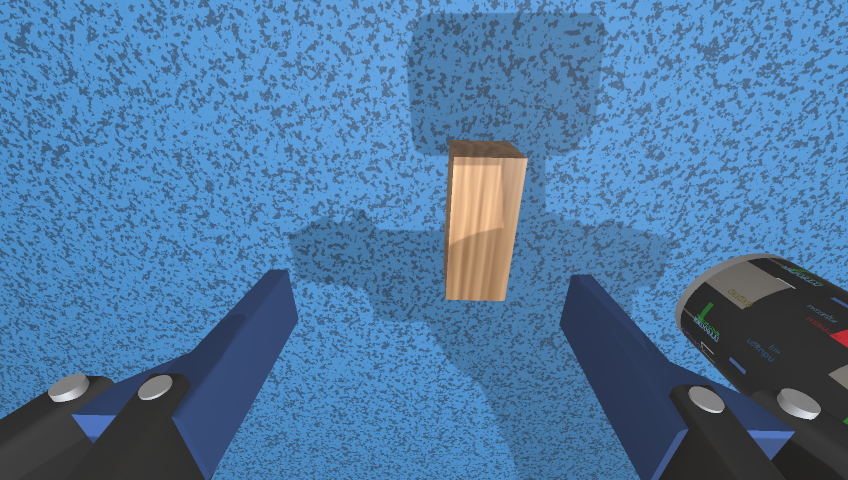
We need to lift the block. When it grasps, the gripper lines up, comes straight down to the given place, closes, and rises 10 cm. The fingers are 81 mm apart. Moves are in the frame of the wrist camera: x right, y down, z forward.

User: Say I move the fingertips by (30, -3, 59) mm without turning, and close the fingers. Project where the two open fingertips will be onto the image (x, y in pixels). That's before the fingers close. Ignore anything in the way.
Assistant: (405, 268) and (575, 271)

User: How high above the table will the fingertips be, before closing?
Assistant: 25 mm

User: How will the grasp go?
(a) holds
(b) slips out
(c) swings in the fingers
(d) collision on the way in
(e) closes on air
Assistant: a

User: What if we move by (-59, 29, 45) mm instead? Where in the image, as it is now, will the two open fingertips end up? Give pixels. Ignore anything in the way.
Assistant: (200, 345) and (384, 348)

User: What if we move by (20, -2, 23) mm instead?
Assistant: (373, 280) and (592, 284)

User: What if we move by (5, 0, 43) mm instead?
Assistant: (345, 278) and (534, 282)

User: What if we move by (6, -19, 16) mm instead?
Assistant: (329, 233) and (563, 236)

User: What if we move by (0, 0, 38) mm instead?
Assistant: (329, 280) and (525, 283)

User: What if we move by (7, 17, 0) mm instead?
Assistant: (315, 351) and (587, 356)

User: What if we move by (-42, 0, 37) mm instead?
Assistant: (228, 280) and (423, 283)

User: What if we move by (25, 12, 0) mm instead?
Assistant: (375, 336) and (648, 341)
